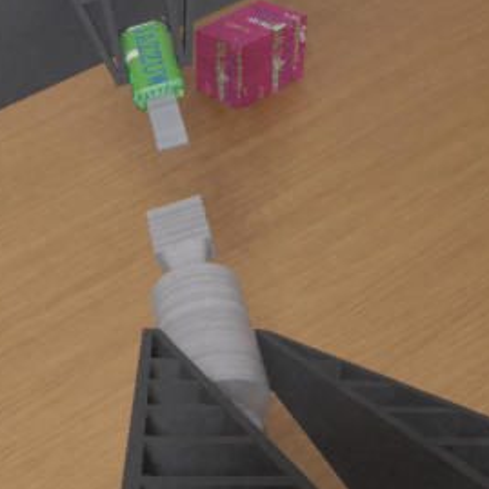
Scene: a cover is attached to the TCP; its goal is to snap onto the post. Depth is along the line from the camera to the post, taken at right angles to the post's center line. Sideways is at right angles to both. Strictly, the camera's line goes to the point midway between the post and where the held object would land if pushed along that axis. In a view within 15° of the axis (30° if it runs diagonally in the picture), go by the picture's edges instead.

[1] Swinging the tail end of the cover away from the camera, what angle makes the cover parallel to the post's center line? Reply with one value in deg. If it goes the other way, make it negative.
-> 3.5

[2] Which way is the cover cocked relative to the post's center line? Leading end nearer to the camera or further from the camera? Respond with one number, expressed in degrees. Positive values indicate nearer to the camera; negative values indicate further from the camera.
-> -3.5
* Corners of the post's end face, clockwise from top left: (158, 150), (188, 142), (189, 145), (159, 154)

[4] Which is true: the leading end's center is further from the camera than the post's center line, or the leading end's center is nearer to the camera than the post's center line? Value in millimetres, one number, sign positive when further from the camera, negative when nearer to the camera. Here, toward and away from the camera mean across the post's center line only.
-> 4

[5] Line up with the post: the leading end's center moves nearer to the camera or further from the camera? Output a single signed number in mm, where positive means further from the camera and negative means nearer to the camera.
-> -4

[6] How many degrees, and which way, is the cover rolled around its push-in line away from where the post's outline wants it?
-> 5.3° counterclockwise.

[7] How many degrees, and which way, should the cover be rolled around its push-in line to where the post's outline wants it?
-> 5.3° clockwise.
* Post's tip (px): (173, 148)

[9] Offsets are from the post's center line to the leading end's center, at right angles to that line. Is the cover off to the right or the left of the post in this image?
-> The left

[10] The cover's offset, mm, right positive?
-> -3 mm
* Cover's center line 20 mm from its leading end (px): (190, 273)
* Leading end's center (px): (176, 212)
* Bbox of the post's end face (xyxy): [158, 142, 189, 154]
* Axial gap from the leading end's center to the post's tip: 18 mm

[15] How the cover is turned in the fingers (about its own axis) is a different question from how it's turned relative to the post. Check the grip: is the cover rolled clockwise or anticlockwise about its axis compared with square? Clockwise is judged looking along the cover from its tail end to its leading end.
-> Anticlockwise

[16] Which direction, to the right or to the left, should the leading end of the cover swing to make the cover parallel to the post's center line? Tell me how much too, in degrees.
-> Left, 0.7°
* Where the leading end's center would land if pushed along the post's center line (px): (163, 163)
